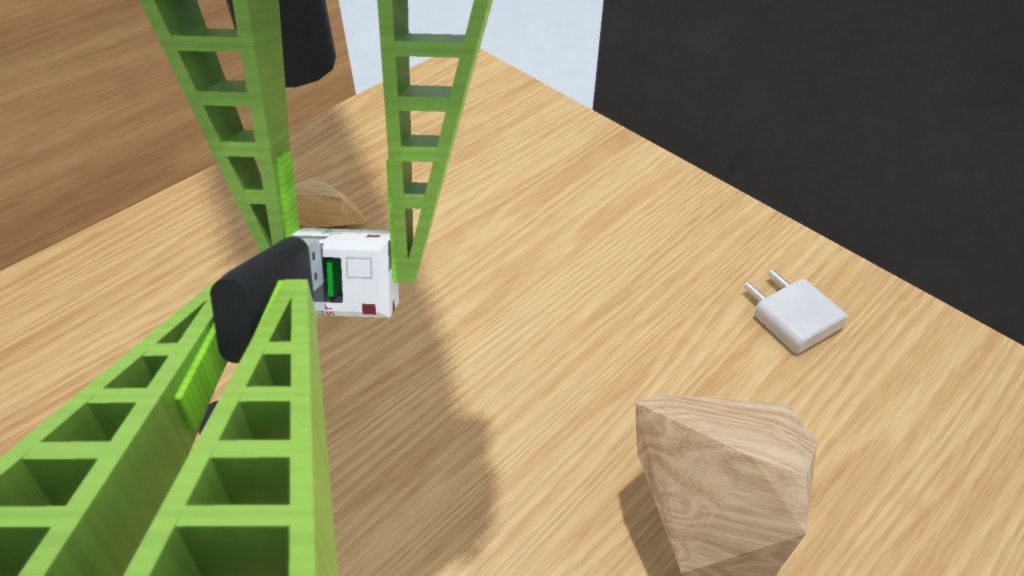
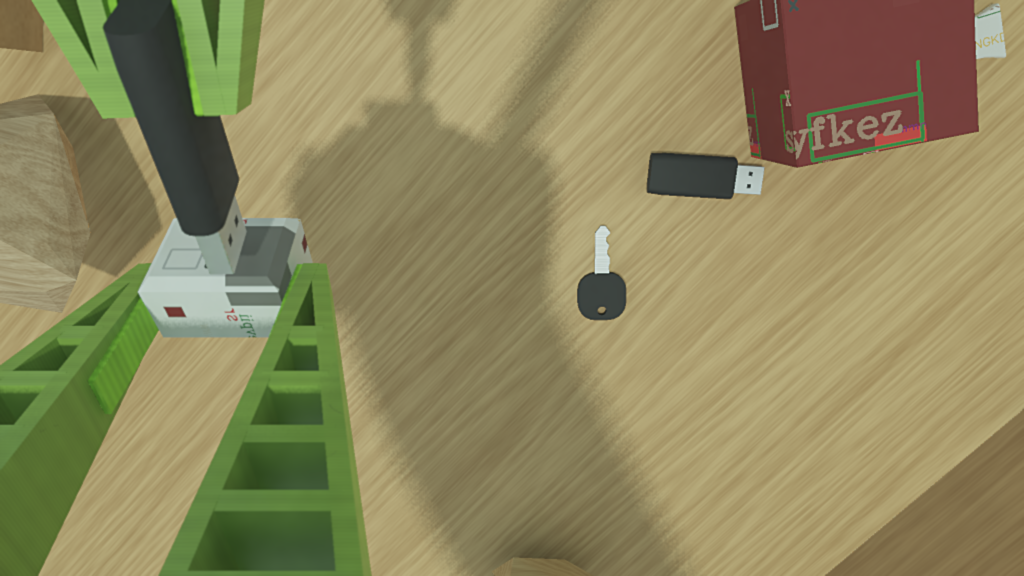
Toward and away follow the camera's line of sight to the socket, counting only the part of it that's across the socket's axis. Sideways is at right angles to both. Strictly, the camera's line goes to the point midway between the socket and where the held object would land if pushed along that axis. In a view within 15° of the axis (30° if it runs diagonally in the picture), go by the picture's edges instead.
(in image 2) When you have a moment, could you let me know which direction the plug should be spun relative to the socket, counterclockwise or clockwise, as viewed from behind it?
Clockwise
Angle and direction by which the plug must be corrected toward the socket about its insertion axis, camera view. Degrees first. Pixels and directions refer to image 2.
3° clockwise
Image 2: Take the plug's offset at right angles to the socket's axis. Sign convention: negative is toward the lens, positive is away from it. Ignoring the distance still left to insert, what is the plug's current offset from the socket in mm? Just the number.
-7.2
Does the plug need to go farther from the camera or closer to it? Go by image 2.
Farther from the camera, by 7.2 mm.
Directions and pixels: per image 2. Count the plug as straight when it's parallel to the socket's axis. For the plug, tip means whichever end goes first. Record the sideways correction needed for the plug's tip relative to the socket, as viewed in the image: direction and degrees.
Right, 2°
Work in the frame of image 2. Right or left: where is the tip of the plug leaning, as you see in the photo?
left
